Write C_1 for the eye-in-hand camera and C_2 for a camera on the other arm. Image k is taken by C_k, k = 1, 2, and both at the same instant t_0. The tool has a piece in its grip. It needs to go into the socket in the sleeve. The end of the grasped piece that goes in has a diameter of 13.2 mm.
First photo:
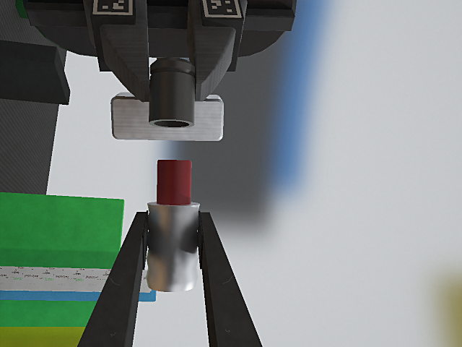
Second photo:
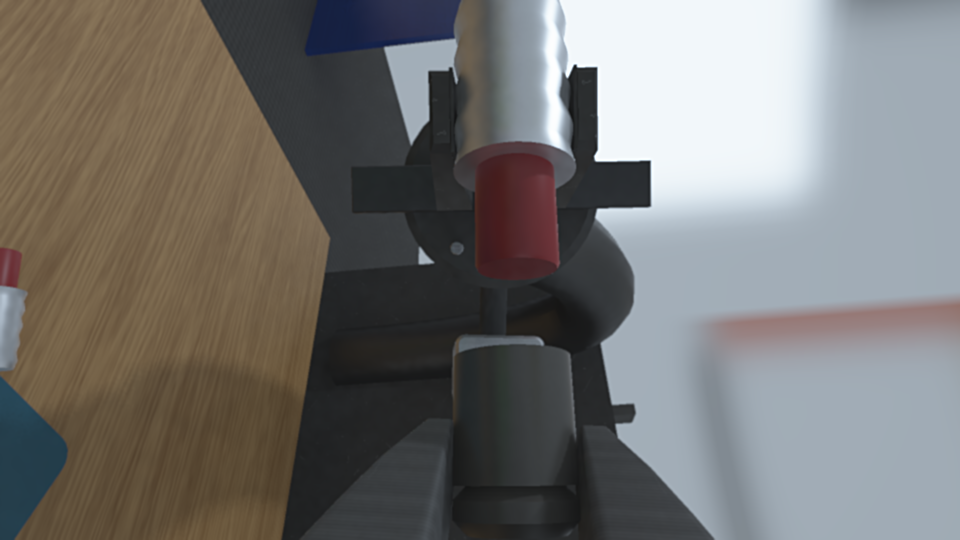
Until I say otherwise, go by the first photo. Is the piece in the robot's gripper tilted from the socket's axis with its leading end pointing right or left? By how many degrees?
0.0°

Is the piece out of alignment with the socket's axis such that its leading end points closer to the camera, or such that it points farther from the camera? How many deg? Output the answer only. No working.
Closer, 5.4°

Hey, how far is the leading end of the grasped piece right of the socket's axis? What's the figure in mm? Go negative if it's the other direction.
1

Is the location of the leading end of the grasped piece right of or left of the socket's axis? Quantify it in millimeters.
Right, 1 mm

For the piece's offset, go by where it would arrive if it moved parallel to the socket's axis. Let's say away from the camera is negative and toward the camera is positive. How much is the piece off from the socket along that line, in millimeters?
-1 mm
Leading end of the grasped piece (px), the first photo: (174, 160)
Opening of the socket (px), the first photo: (171, 124)
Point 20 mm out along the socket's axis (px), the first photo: (170, 175)
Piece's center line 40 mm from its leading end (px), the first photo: (172, 262)
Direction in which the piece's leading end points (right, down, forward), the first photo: [0.02, -1.00, -0.02]
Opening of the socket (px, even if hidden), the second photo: (511, 357)
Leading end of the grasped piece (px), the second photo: (517, 269)
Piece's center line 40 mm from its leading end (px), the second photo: (510, 54)
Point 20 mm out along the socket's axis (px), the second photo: (507, 237)
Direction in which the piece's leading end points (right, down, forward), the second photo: [0.01, 0.96, -0.27]
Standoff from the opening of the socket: 14 mm
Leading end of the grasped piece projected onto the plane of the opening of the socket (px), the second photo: (520, 355)
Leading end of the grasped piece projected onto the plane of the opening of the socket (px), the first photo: (175, 124)
